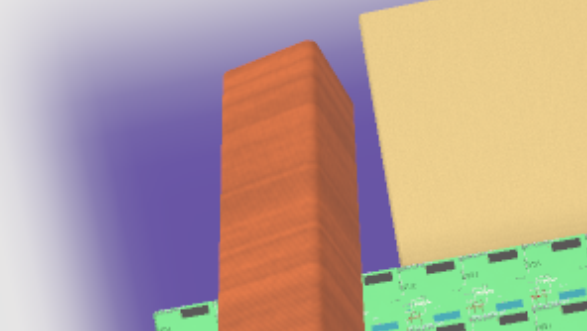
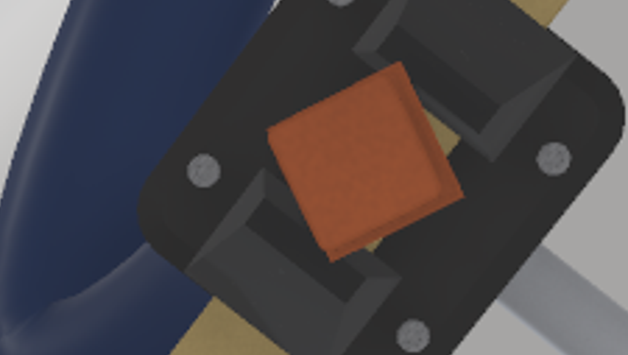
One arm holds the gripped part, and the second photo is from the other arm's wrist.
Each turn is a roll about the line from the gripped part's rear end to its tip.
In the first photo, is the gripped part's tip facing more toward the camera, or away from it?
away

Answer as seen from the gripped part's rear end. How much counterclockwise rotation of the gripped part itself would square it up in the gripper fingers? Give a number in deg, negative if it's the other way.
-26

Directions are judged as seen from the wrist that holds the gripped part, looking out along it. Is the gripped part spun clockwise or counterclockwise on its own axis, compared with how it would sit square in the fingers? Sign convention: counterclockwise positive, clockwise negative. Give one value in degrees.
26
